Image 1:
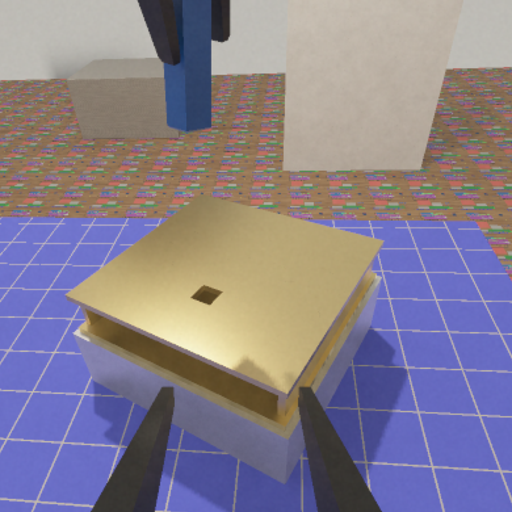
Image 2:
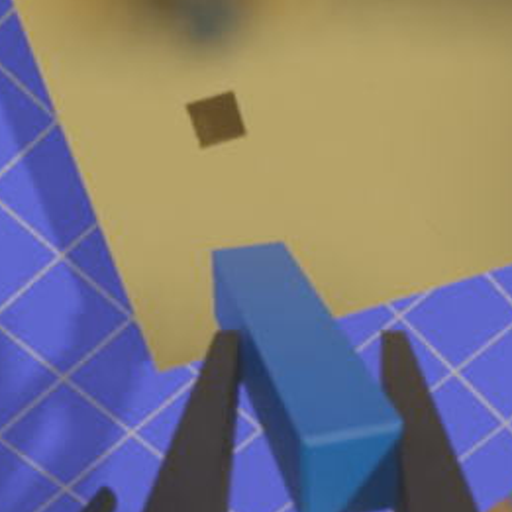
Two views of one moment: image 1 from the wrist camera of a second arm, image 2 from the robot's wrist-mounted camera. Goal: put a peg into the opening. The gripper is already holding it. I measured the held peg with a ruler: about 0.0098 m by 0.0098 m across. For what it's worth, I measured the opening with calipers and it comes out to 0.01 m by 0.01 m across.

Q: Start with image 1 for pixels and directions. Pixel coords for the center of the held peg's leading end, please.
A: (189, 128)

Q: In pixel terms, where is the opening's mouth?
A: (206, 294)

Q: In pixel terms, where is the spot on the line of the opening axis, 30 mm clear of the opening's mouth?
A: (199, 232)

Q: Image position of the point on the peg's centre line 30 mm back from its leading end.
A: (185, 10)

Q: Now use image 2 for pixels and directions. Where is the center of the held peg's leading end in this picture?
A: (247, 276)

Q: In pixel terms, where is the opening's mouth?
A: (216, 120)

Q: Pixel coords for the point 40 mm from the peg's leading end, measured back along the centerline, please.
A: (337, 446)

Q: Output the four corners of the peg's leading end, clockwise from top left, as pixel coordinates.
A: (214, 251), (277, 243), (279, 301), (217, 309)

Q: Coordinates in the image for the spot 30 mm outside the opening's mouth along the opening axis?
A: (225, 174)

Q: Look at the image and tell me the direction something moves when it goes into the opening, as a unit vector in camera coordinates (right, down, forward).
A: [-0.14, -0.36, 0.92]

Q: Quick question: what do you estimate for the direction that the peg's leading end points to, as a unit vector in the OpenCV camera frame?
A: [-0.28, -0.31, 0.91]

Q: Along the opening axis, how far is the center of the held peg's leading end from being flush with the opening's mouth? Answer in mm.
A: 67.6 mm

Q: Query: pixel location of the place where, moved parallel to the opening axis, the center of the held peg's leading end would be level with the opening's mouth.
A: (220, 121)

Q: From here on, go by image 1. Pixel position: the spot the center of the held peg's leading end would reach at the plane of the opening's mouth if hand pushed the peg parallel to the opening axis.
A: (208, 294)

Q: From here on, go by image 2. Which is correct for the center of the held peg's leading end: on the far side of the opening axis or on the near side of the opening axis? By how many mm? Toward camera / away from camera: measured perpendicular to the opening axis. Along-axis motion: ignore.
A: Far side, 0.5 mm

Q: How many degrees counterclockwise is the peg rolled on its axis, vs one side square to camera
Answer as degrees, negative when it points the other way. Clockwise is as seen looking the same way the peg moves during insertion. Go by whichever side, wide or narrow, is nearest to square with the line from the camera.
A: -23

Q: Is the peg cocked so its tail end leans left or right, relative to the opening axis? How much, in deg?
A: Right, 8 degrees

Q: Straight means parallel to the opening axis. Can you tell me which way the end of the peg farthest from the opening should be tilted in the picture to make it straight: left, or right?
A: Left

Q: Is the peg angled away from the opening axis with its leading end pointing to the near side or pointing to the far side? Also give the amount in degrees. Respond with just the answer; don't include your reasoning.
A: Far side, 1 degree

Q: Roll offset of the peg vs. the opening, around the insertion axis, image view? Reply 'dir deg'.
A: cw 15

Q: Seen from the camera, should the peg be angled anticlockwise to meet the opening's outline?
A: Yes
